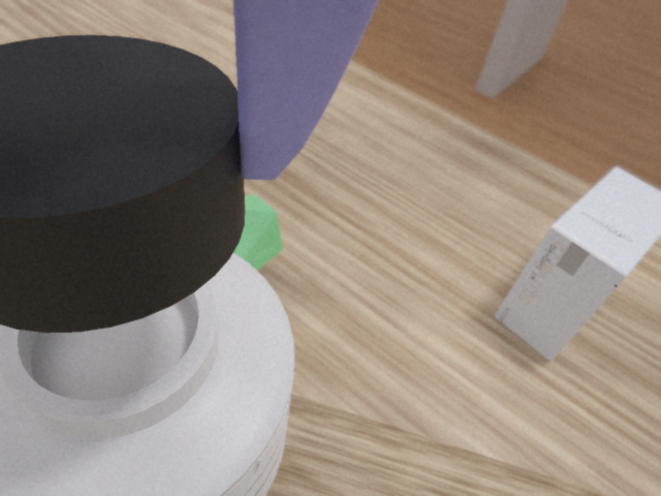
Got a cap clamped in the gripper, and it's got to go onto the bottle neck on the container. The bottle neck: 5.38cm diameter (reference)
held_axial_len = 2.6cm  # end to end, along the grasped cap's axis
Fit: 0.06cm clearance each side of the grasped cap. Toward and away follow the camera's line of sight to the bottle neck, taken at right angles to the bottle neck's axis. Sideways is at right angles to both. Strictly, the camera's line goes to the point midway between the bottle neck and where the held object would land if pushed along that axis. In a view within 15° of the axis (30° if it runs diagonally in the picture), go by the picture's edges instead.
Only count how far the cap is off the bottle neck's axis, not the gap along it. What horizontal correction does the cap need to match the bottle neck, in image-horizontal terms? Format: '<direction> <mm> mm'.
left 5.0 mm
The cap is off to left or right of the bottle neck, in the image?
Right
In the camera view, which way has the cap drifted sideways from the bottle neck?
To the right
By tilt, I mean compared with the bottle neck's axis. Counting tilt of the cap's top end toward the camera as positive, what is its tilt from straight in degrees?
-5°
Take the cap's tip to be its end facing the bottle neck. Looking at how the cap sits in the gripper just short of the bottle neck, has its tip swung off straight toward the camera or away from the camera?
Its tip has swung 5° toward the camera.
